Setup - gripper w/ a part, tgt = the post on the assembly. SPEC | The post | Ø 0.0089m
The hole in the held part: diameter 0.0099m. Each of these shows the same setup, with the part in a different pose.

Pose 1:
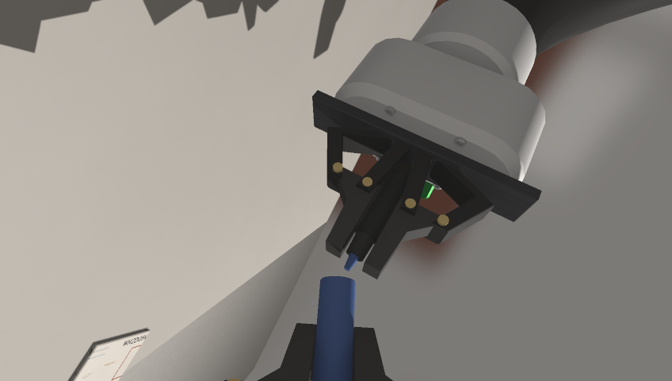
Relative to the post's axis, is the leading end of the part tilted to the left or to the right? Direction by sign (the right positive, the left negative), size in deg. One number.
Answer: -26.8

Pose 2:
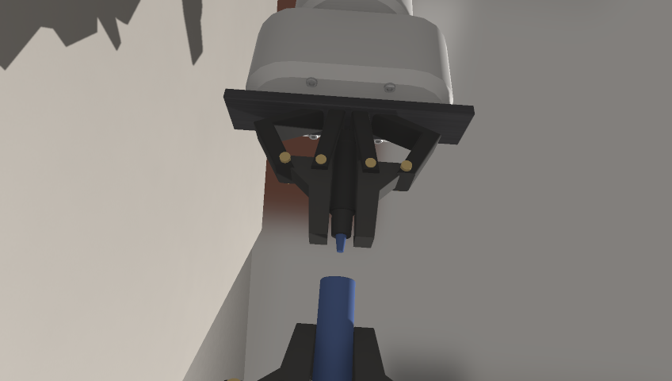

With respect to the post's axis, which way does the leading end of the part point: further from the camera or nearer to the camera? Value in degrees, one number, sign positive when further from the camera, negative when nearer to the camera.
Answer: 0.1

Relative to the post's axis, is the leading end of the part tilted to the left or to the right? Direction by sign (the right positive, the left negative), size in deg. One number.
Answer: 0.0

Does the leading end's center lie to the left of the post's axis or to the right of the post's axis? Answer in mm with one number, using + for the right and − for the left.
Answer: -0.3

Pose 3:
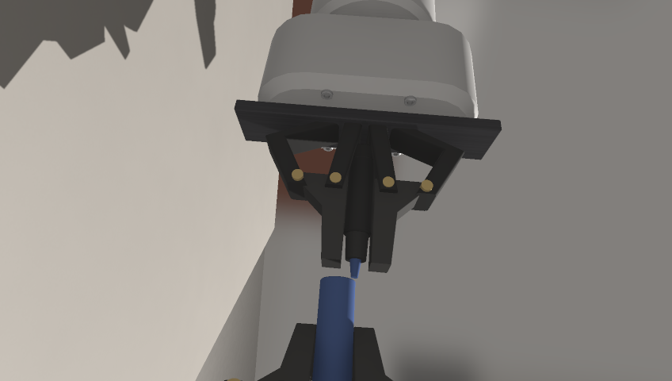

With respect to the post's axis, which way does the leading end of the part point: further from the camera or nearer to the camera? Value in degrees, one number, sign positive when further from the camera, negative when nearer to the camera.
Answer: 1.1

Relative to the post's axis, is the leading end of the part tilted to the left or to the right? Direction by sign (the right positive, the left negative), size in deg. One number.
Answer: -1.8

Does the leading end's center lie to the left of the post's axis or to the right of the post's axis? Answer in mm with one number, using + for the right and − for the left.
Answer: -6.0

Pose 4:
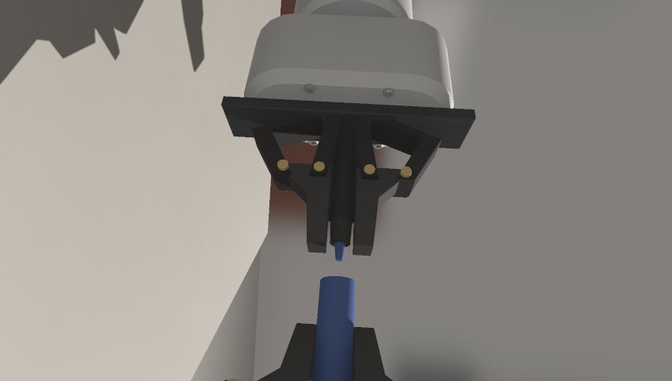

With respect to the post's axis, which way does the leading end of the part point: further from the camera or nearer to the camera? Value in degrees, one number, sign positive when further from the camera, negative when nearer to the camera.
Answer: 0.0

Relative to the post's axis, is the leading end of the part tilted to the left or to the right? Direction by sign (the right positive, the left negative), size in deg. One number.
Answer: 0.0

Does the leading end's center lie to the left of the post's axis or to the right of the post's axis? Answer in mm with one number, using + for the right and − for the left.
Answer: 0.0
